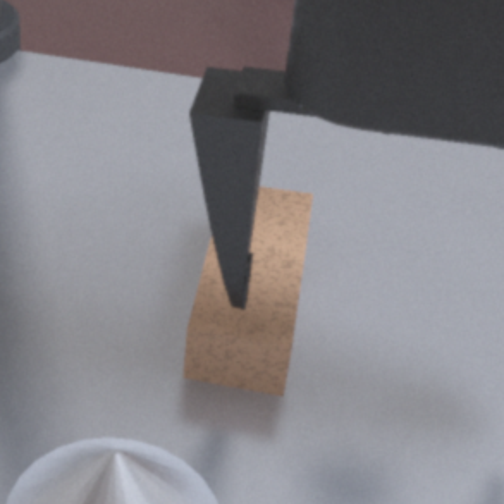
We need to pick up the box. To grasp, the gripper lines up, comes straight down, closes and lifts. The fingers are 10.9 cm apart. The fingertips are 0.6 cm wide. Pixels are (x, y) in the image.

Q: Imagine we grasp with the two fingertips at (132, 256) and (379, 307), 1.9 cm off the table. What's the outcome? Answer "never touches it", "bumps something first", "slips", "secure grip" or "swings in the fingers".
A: secure grip
